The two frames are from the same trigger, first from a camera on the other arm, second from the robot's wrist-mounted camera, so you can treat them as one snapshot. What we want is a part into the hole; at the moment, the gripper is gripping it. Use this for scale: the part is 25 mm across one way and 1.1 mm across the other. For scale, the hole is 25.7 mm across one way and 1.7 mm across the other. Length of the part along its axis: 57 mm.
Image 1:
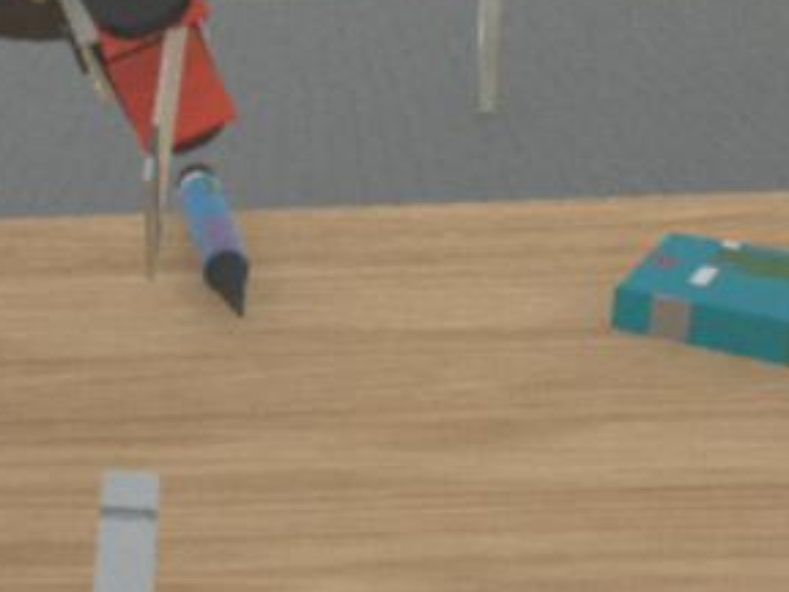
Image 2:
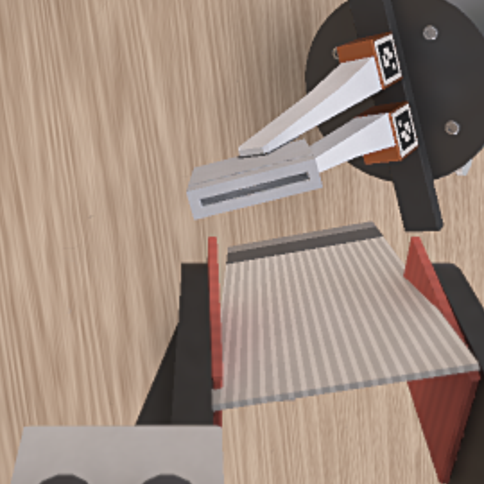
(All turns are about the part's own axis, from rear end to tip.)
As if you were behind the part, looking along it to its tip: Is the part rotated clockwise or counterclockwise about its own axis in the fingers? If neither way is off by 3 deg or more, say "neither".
Counterclockwise
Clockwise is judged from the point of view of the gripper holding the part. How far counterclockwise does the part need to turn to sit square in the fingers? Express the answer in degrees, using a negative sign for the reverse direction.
-12
